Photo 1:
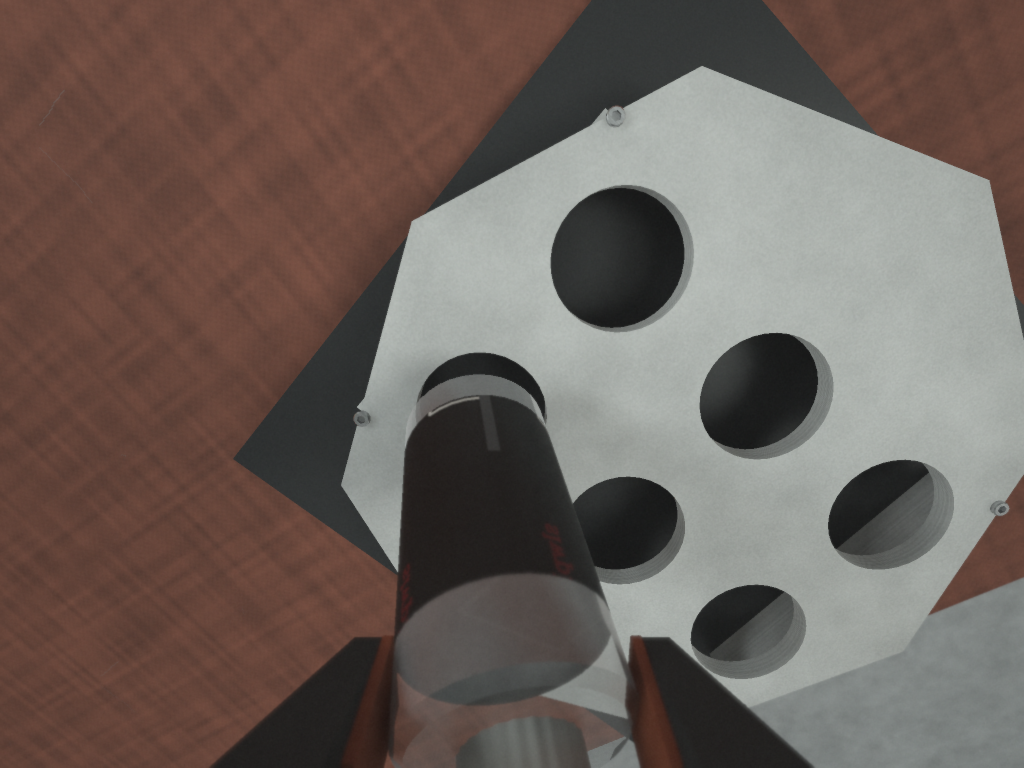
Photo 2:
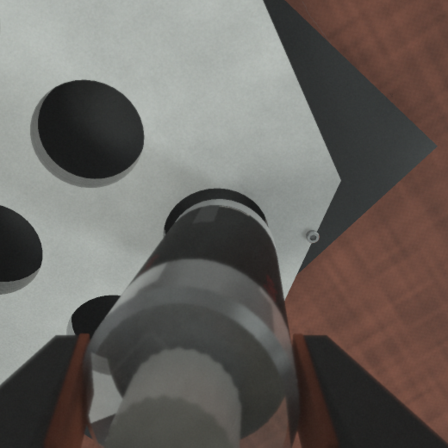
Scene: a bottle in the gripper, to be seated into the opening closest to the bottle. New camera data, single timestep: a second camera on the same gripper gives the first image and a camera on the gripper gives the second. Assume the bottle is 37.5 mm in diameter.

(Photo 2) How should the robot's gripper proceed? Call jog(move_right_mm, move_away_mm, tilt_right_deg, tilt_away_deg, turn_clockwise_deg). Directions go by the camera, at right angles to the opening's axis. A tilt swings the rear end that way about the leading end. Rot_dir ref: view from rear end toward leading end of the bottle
jog(-1.1, 0.0, 7, 16, 0)

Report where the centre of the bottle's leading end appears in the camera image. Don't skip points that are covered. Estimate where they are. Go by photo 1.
(475, 429)

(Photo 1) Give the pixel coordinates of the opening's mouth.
(481, 416)

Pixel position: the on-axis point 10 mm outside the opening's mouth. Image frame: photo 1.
(479, 428)

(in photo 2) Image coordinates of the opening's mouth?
(216, 236)

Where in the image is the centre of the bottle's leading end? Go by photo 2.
(220, 252)

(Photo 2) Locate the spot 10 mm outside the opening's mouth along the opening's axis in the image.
(217, 252)

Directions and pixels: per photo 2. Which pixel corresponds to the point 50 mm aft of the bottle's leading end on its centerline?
(203, 322)

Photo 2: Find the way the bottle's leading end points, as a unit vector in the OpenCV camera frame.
[0.15, -0.01, 0.99]

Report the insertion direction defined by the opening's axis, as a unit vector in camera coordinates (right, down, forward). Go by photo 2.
[0.00, -0.28, 0.96]

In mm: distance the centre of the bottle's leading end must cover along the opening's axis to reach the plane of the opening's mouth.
10.1 mm

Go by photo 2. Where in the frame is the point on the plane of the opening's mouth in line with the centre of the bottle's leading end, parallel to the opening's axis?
(219, 236)

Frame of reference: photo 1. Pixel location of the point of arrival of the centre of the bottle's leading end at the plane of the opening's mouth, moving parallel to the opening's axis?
(477, 417)

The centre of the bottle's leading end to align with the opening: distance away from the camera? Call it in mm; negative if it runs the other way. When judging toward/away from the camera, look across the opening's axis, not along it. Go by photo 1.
-0.4

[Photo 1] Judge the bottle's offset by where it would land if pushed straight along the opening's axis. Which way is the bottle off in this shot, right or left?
It's off to the left.
